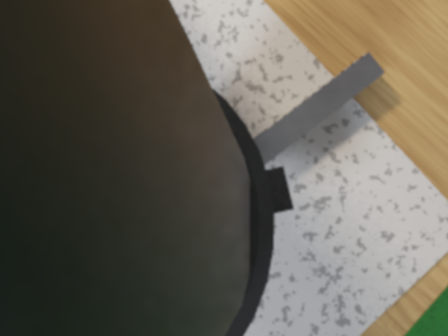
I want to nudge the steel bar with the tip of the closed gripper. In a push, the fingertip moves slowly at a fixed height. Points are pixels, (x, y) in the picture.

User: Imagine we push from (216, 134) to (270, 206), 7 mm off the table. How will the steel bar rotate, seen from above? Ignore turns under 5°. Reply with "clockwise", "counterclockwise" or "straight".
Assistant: counterclockwise
